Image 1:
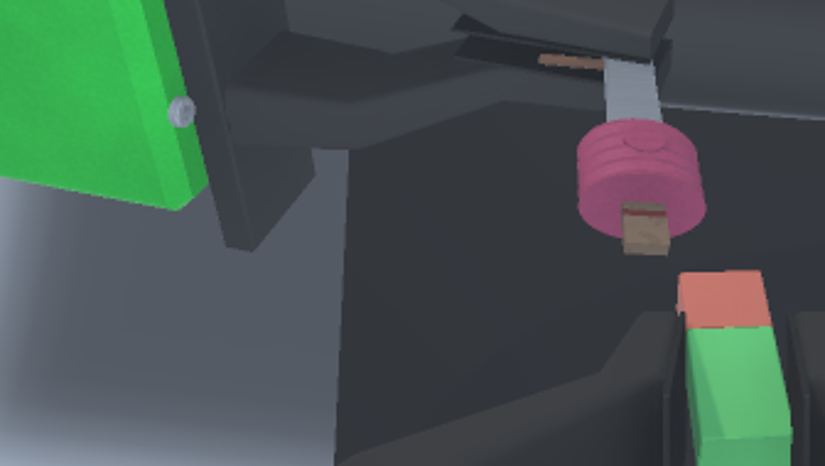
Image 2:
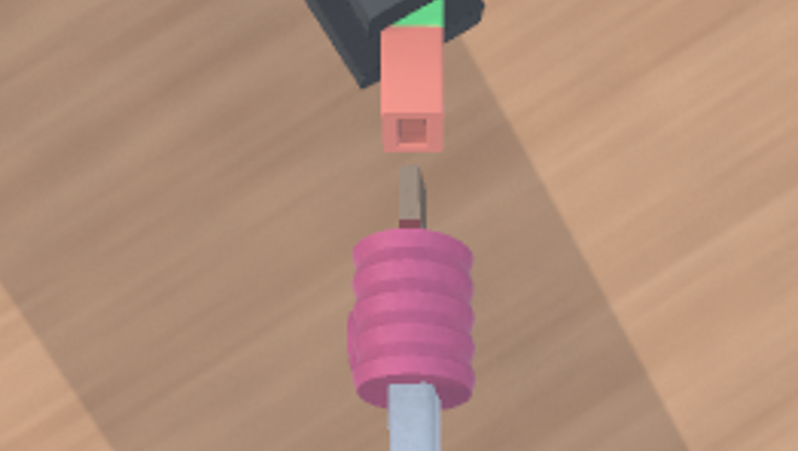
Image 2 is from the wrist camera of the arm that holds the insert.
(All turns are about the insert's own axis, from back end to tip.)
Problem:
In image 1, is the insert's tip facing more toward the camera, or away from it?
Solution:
toward
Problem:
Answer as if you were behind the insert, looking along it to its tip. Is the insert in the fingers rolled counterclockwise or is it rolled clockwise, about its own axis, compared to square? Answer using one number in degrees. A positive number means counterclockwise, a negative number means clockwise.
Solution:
6.5
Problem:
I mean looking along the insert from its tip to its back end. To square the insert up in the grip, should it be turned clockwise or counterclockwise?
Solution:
counterclockwise
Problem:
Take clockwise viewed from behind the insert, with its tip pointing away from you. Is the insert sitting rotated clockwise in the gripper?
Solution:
no
